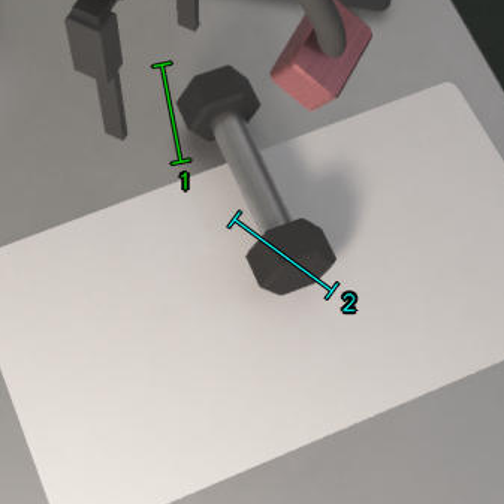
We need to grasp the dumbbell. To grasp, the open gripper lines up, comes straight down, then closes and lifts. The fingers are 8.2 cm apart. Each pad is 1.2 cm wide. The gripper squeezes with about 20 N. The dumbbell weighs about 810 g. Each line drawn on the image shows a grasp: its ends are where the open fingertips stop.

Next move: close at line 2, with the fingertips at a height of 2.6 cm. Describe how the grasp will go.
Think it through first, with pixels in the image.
Open fingertips: [234, 219] and [331, 290]
Way in: clear.
The fingers overlap it by 2.2 cm from their tips.
Width at the pads: 4.7 cm
Once gripped, the pads press on it about 20° from head-on.
Weight: about 810 g
Center of mass: [253, 178], 6.2 cm horizontally from the middle of where it's gripped
That's more twist than the pads can resist.
Answer: It swings in the fingers, since they grip too far from its center of mass.
